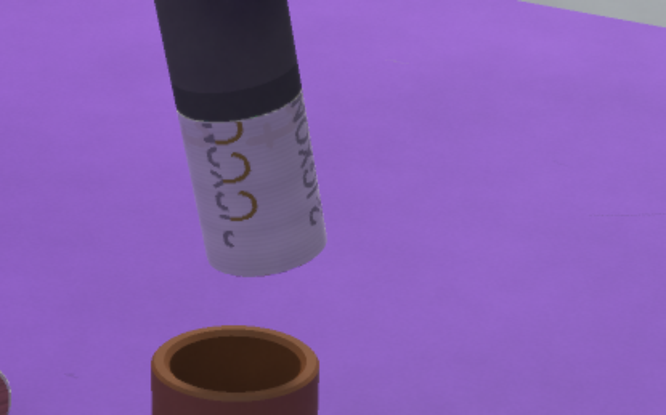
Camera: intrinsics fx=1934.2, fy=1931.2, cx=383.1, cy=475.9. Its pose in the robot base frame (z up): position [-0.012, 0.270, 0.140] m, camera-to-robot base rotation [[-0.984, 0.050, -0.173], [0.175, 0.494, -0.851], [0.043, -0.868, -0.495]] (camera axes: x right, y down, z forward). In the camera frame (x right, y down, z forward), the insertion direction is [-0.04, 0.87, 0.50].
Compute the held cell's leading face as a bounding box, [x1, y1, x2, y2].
[207, 222, 327, 279]
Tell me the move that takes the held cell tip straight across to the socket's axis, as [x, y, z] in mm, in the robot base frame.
[3.7, 0.1, 0.0]
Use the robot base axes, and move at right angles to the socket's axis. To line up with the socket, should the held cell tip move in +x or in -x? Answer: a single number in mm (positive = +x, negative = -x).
4
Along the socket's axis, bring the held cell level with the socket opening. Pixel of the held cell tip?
(266, 358)
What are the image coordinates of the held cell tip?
(267, 250)
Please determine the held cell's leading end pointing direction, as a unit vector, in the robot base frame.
[-0.18, -0.03, -0.98]
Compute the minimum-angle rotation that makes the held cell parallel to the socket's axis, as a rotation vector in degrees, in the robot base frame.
[2, -11, 0]
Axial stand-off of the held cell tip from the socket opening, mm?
14 mm
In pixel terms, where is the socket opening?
(235, 359)
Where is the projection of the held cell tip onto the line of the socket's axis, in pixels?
(236, 251)
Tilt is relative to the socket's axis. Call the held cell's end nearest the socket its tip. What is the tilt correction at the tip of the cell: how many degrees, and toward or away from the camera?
3° toward the camera
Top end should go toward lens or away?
away
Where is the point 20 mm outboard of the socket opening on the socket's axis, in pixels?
(236, 205)
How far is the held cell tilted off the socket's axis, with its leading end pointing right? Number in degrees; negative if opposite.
10
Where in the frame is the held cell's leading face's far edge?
(266, 224)
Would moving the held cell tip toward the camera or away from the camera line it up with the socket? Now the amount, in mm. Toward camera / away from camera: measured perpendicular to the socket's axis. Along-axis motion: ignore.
Toward, 1 mm
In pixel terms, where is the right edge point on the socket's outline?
(301, 360)
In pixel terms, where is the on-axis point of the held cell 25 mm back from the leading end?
(230, 49)
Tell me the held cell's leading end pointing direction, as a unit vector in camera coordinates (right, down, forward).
[0.13, 0.83, 0.55]
